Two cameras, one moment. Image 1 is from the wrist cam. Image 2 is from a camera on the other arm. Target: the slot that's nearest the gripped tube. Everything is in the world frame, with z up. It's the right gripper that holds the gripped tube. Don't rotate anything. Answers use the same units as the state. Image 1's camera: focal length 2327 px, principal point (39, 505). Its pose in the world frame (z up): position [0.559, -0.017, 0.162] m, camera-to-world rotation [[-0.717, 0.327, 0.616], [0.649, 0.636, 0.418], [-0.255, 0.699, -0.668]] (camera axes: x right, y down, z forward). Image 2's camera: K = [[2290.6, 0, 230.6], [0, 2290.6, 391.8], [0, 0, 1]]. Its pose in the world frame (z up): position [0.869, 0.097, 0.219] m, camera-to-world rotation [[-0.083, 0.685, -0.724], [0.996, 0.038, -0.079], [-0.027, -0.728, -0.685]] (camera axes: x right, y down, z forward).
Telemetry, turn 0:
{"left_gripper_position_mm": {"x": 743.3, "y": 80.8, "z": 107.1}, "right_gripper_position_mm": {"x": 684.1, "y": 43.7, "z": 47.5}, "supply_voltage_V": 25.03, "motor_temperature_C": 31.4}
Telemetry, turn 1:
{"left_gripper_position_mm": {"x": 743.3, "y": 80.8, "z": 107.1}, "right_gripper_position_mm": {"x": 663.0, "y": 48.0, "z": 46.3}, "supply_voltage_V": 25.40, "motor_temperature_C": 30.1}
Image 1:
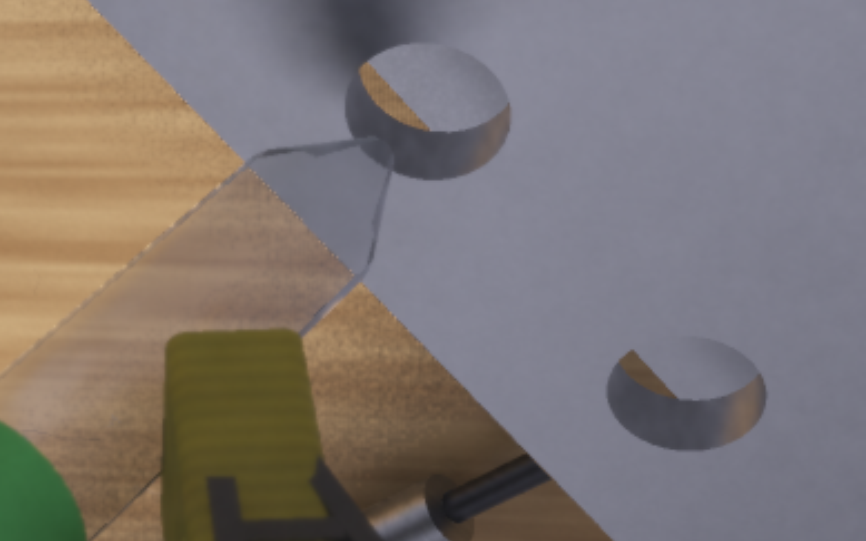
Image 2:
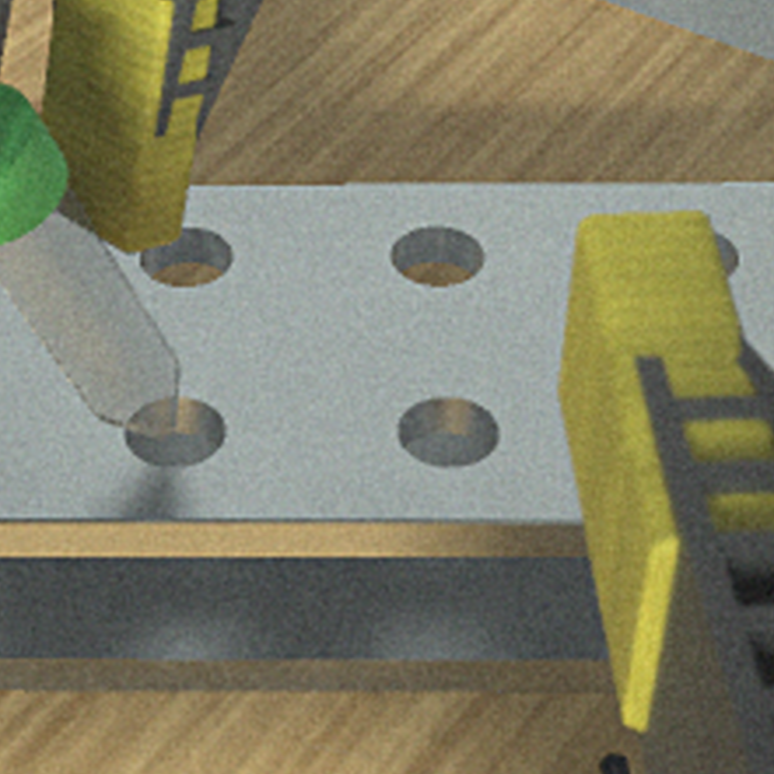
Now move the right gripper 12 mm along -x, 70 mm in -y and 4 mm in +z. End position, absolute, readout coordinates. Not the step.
{"x": 651.0, "y": -22.0, "z": 50.3}
